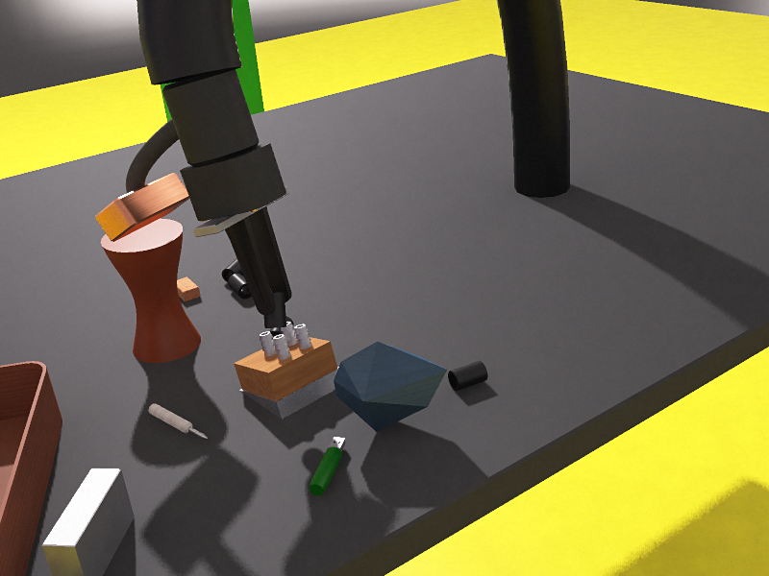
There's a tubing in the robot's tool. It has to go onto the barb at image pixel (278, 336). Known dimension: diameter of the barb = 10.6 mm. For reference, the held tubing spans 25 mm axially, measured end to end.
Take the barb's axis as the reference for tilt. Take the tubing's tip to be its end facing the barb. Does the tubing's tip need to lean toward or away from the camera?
It needs to lean away from the camera.

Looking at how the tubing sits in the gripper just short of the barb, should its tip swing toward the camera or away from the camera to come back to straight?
Its tip should swing 15° away from the camera.

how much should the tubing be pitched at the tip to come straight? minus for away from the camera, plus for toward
-15°

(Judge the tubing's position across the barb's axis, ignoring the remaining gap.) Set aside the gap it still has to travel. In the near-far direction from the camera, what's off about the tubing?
It's too near the camera.

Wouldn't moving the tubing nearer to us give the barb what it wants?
No

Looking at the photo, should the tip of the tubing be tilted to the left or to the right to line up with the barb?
To the right.
